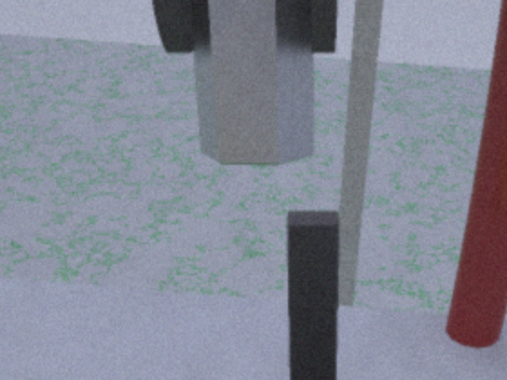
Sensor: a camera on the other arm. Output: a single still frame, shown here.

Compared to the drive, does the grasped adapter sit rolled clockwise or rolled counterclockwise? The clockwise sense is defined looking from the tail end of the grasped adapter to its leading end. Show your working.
Across its leading end, its midline runs from (209, 159) to (302, 151)
Matched to the drive, that would run from (207, 155) to (306, 155)
So it's rolled about 25° counterclockwise
Answer: Counterclockwise
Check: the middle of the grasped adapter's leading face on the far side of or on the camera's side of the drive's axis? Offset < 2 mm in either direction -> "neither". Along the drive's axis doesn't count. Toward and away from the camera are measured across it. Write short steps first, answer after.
Leading end at (257, 155), drive at (313, 217)
Gap along the axis ≈ 6.2 mm
Pushed straight on, it lands at (258, 205)
Its miss has a component of 12.4 px away from the camera
Scale that way ≈ 2.07 px/mm
Offset = 12.4 / 2.07 = 6.0 mm
Answer: Far side
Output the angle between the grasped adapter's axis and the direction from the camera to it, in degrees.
80°
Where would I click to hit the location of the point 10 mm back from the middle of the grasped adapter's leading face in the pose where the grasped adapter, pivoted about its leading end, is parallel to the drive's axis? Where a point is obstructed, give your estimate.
(253, 65)
